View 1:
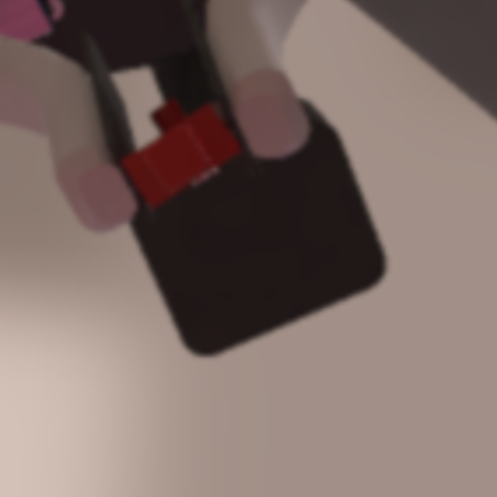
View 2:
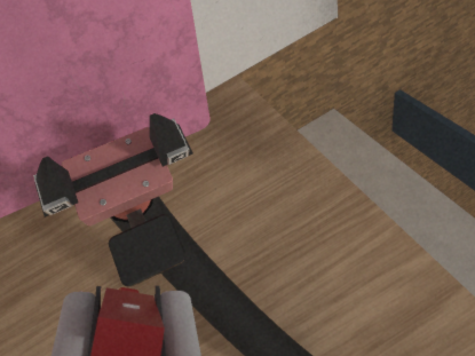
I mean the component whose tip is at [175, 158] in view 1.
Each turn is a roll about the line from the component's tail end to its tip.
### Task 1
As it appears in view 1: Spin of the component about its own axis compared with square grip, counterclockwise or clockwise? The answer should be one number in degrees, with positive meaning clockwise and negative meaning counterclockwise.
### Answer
-9
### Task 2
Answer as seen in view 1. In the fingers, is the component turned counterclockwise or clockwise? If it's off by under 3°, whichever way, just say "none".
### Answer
counterclockwise
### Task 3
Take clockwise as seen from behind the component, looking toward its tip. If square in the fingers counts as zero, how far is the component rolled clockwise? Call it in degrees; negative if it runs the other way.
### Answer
9
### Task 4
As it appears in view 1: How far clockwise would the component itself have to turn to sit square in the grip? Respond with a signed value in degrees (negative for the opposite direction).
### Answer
9
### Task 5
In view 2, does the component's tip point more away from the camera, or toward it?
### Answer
away
